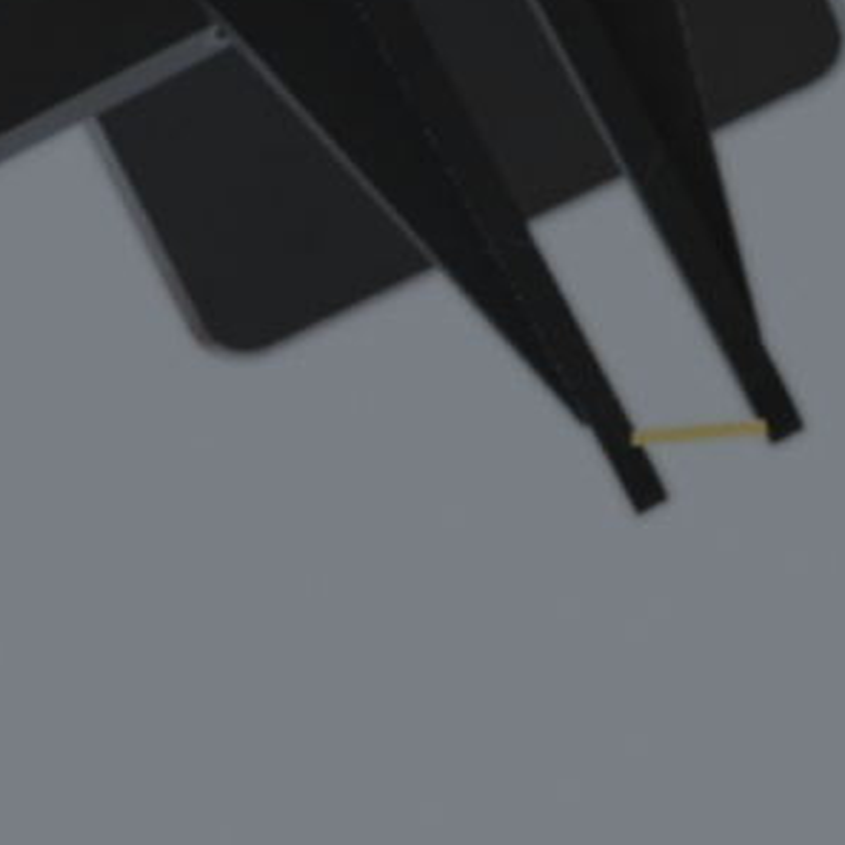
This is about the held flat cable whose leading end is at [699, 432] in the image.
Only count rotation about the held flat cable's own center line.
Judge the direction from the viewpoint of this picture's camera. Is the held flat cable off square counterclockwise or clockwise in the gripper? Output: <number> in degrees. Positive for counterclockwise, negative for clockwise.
-22

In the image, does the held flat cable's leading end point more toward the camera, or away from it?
Toward

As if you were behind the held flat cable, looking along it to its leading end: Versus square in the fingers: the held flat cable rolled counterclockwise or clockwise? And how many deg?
Counterclockwise, 22°

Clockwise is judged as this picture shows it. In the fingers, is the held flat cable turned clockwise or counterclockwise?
Clockwise
